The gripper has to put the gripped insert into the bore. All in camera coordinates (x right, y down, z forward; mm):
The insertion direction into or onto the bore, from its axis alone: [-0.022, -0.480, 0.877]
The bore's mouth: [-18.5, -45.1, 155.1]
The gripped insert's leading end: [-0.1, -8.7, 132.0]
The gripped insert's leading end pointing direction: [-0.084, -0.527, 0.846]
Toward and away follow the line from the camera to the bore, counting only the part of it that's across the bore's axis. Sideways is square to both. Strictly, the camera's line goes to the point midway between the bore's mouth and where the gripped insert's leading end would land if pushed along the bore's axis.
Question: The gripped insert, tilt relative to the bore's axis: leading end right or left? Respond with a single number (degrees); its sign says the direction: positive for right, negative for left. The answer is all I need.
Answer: -4
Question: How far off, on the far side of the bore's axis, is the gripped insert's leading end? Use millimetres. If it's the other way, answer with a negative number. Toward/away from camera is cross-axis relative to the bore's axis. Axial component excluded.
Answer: +18
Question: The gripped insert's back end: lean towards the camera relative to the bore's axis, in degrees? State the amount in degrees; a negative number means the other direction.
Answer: -3
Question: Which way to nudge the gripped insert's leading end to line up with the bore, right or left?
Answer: Left
